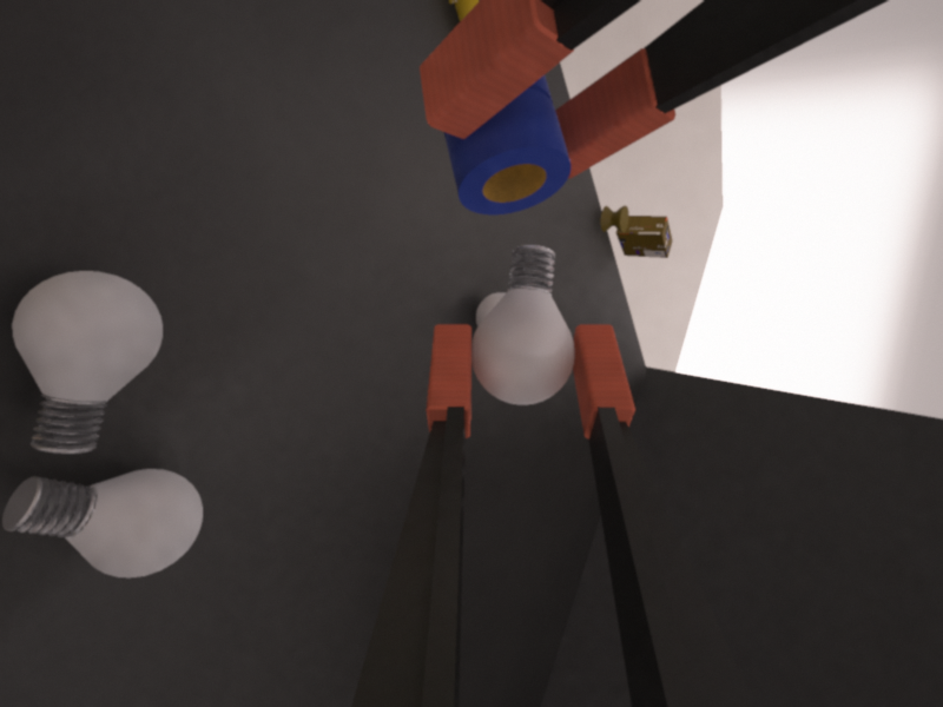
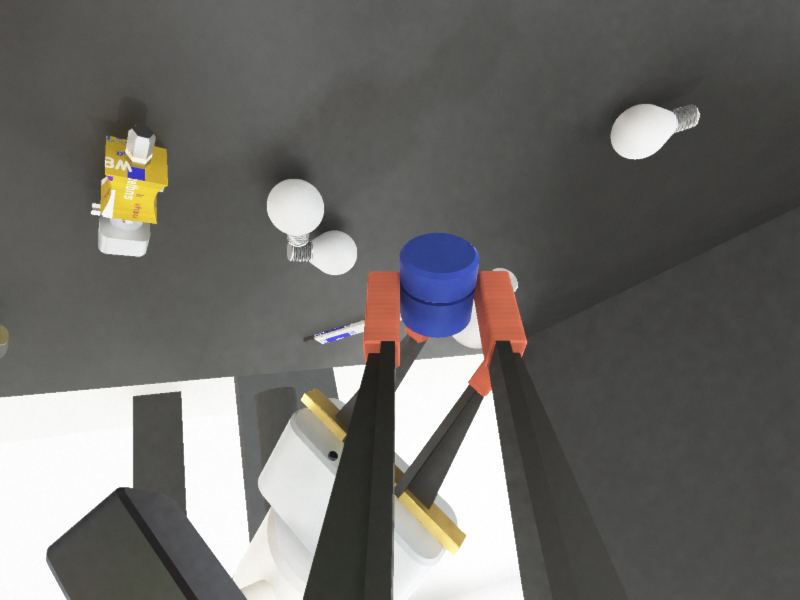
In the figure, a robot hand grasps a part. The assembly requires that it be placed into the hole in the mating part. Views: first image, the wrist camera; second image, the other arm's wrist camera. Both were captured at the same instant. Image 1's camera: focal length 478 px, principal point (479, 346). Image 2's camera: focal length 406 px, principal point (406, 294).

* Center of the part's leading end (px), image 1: (534, 252)
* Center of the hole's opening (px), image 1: (514, 184)
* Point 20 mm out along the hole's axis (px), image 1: (538, 274)
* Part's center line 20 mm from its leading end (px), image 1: (525, 324)
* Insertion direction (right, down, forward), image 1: [-0.21, -0.95, 0.22]
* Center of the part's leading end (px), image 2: (503, 279)
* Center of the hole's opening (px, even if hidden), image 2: (435, 312)
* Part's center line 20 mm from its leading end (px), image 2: (483, 307)
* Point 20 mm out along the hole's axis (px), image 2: (432, 352)
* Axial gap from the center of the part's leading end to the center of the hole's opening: 2.0 mm
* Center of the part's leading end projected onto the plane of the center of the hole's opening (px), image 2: (504, 275)
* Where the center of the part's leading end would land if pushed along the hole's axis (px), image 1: (532, 246)
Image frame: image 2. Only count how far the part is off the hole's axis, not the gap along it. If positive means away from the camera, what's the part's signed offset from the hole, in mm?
+25.0 mm
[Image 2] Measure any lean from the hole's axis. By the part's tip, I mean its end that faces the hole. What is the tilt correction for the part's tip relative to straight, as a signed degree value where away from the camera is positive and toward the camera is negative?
+13°
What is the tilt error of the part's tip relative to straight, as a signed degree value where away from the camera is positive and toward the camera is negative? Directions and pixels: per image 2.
-13°
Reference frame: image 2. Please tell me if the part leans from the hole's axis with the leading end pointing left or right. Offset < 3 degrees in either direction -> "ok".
Right
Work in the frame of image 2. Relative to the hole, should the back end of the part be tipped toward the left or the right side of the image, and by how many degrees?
Toward the right side, 15 degrees
